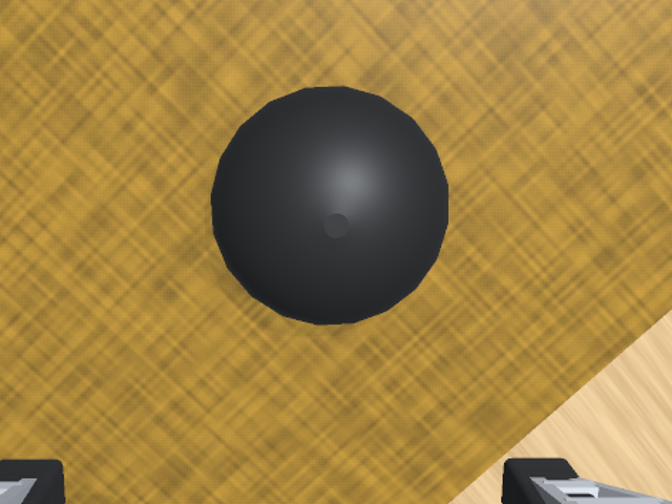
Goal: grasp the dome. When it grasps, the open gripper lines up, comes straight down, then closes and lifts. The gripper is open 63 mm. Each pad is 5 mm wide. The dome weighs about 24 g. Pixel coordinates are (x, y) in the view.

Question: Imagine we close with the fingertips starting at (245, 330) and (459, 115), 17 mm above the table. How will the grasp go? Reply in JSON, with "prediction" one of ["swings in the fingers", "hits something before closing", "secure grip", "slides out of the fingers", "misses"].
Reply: {"prediction": "slides out of the fingers"}
